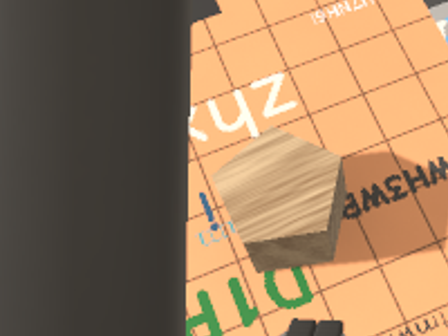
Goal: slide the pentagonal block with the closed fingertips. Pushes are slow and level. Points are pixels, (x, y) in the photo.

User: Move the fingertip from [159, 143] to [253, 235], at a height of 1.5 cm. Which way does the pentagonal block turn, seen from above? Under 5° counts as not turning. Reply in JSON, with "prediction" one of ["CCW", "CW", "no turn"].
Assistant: {"prediction": "CCW"}
